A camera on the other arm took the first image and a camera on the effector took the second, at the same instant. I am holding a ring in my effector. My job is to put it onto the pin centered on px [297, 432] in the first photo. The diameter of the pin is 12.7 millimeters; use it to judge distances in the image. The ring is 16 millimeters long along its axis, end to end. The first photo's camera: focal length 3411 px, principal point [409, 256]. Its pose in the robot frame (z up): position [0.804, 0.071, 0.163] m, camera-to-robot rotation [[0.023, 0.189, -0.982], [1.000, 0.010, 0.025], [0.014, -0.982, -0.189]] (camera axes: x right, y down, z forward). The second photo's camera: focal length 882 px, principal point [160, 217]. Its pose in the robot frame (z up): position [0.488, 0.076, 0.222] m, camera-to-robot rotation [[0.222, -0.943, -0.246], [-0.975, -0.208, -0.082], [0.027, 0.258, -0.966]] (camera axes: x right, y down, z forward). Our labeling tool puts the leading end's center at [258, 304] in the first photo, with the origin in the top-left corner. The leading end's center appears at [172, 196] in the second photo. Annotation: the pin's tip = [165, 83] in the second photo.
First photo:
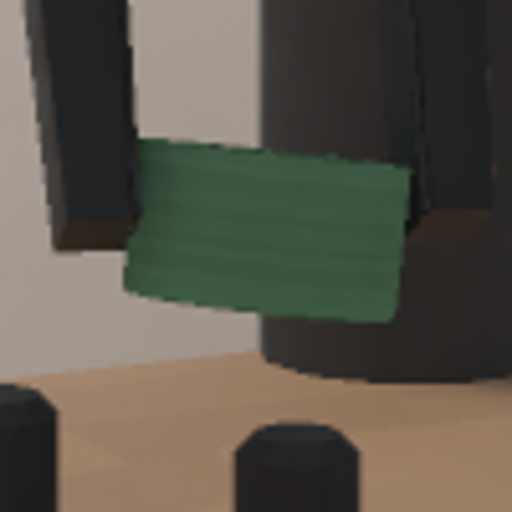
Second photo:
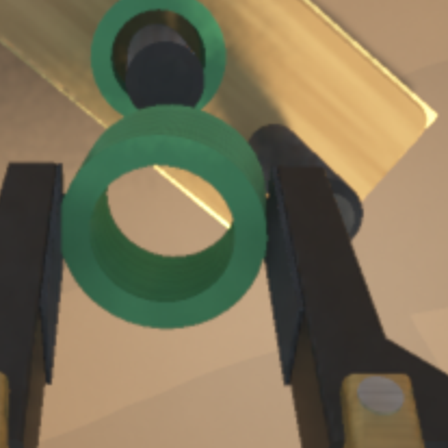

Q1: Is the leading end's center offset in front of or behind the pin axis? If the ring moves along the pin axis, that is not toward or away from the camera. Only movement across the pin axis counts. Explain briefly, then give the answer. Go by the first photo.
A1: Leading end at [258, 304], pin at [297, 432]
Gap along the axis ≈ 9.8 mm
Pushed straight on, it lands at [257, 397]
Its miss has a component of 35.6 px away from the viewer
Scale that way ≈ 2.31 px/mm
Offset = 35.6 / 2.31 = 15.4 mm
Answer: behind

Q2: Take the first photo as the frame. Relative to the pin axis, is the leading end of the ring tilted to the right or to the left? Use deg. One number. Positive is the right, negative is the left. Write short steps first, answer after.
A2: Leading end at [258, 304]
10 mm back along its center line: [269, 208]
If it were straight, that would be at [259, 209]
The difference has a component of 10.0 px to the right
At about 9.71 px/mm, that's 10.0 / 9.71 = 1.0 mm
Its tail end leans asin(1.0 / 10) = 6° that way, so its leading end points to the left
Answer: -6

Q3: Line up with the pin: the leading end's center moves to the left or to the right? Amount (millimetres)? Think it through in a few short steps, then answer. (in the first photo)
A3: Leading end at [258, 304], pin at [297, 432]
Gap along the axis ≈ 9.8 mm
Pushed straight on, it lands at [257, 397]
Its miss has a component of 39.5 px to the left
Scale that way ≈ 9.83 px/mm
Offset = 39.5 / 9.83 = 4.0 mm
Answer: right, 4.0 mm

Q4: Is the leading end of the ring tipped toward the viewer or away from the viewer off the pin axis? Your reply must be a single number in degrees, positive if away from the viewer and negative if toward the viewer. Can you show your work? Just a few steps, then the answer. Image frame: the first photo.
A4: If it were straight, the ring would be seen about 78° from end-on
It's seen about 86° from end-on
Its tail end leans 86 - 78 = 8° away from the viewer, so its leading end points toward the viewer
Answer: -8
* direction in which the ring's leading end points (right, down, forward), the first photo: [-0.11, 0.99, 0.05]
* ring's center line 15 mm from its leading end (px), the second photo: [162, 233]
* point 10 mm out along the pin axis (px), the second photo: [167, 90]
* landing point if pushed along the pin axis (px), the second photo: [169, 181]
